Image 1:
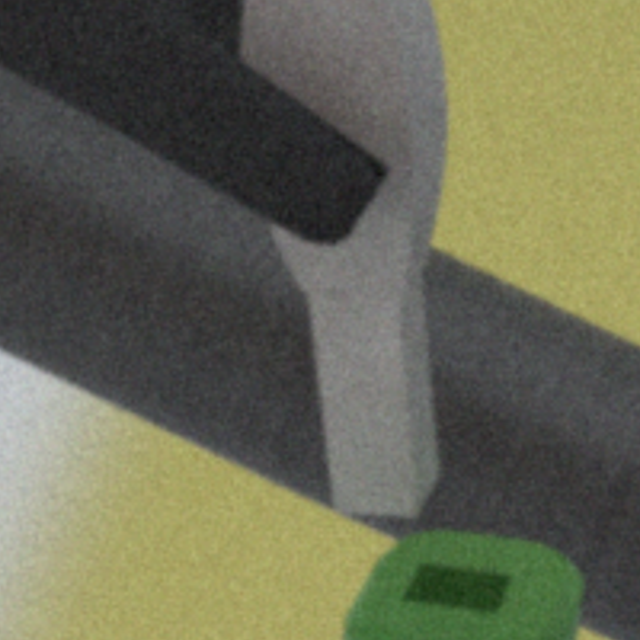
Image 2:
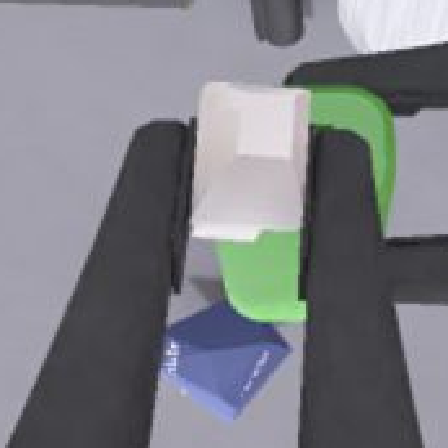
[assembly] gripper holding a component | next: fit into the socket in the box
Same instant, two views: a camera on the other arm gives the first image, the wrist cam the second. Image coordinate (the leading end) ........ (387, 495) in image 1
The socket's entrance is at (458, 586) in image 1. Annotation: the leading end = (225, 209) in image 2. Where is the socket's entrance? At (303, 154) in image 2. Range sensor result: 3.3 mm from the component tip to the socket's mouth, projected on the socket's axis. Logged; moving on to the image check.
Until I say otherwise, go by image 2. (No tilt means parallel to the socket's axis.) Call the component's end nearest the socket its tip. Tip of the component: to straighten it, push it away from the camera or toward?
Toward
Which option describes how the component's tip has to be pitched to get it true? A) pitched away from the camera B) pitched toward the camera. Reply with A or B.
B
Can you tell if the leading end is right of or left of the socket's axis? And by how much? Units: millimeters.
10 mm left
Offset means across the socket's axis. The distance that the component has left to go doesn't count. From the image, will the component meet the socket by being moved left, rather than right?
No
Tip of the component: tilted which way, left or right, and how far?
7° to the left
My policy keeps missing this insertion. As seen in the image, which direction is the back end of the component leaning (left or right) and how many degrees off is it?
Right, 7 degrees
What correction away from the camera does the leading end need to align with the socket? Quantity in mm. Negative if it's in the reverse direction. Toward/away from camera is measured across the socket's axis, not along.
7
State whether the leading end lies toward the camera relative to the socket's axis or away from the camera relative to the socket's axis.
toward
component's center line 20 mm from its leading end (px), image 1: (364, 276)
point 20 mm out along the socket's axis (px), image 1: (475, 353)
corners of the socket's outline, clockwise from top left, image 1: (420, 562), (513, 574), (497, 613), (401, 599)
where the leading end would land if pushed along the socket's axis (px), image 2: (226, 217)
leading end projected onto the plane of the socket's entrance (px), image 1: (385, 531)
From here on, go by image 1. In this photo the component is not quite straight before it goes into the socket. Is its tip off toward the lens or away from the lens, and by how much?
Away from the lens, 6°
